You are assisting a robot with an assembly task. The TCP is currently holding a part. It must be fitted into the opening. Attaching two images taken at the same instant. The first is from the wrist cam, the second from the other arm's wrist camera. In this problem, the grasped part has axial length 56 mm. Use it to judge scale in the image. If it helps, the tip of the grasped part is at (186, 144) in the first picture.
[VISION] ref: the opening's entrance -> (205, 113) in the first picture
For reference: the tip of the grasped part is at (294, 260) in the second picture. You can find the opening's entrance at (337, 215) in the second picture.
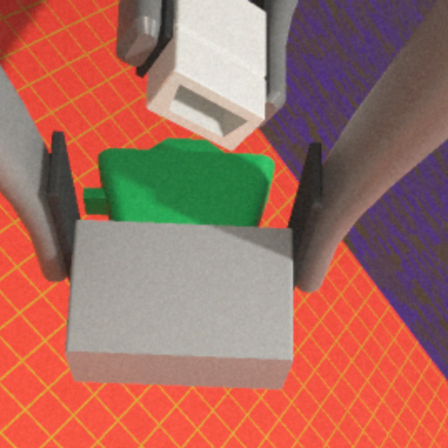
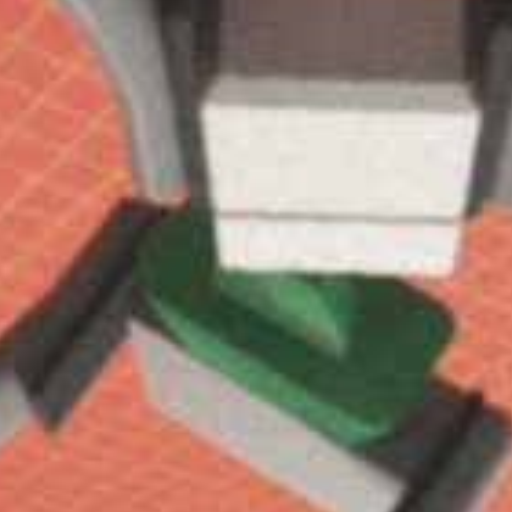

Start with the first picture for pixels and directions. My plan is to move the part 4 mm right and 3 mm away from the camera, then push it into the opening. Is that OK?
No. Roll the part 31 degrees clockwise, as seen from its tail end. Then make that move, and slide it straight in.
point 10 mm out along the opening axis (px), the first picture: (204, 150)
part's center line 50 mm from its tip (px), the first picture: (179, 347)
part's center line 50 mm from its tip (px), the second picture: (299, 422)
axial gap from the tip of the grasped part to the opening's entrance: 11 mm
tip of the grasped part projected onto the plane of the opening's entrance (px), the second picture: (293, 214)
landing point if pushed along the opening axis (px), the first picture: (188, 104)
